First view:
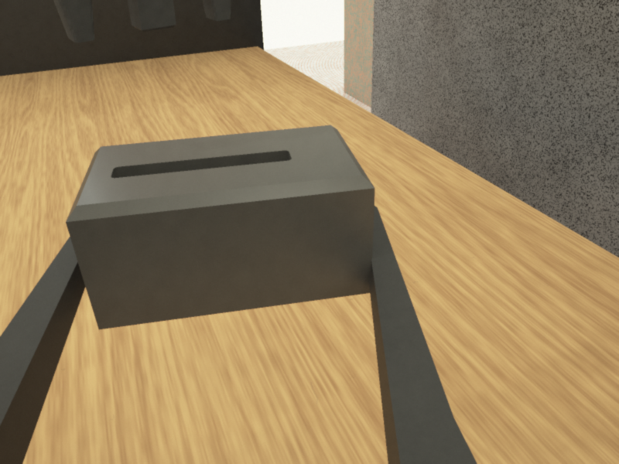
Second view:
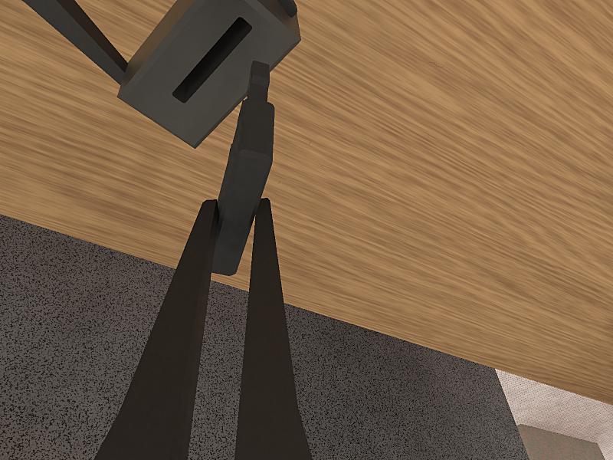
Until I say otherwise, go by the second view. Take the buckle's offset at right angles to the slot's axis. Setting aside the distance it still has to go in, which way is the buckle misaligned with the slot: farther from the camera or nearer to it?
Farther
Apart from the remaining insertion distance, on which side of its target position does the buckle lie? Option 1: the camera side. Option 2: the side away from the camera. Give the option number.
2
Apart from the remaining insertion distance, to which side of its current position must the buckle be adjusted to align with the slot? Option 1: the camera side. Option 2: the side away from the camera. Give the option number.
1
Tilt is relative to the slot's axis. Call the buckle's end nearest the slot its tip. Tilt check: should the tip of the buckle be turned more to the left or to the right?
left
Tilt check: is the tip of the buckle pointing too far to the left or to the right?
right
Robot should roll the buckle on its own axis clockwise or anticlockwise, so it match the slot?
clockwise
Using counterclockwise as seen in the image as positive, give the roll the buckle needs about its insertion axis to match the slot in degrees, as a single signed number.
-27
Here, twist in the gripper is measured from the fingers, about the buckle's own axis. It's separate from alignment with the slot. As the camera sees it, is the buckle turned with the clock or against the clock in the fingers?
with
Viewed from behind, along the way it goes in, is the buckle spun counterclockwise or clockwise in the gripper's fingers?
clockwise
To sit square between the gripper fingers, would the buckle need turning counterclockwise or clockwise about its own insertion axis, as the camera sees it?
Counterclockwise
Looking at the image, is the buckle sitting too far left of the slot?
No
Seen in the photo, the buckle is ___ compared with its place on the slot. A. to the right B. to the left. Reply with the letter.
A
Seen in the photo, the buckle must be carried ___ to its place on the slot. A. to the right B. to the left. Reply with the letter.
B
